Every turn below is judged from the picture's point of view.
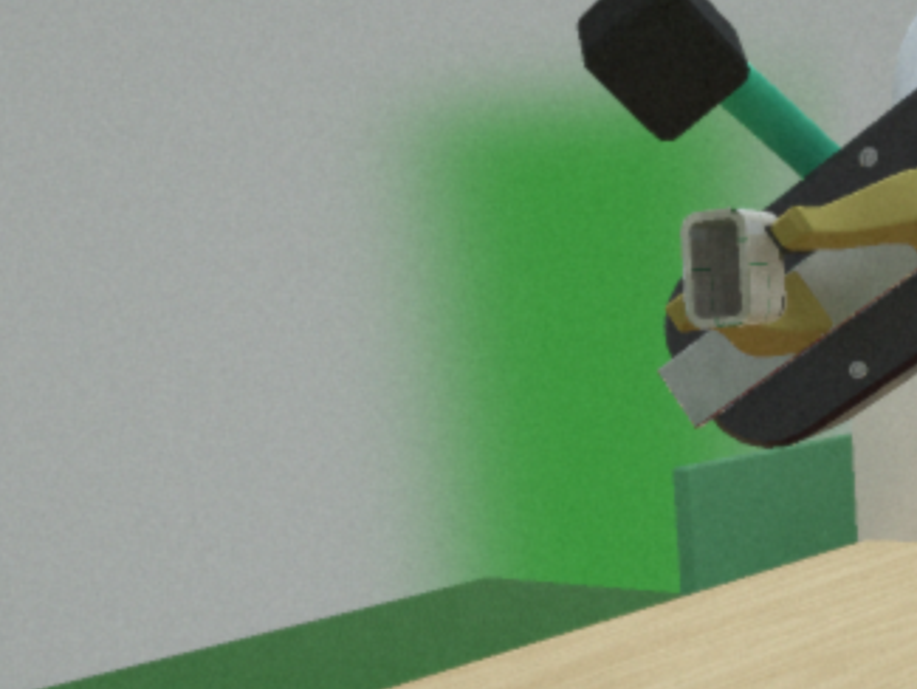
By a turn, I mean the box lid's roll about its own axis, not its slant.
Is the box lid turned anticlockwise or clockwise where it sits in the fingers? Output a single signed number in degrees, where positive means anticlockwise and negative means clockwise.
-31

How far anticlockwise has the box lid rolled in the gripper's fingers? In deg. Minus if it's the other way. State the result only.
-31

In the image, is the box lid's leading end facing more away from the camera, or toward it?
Toward
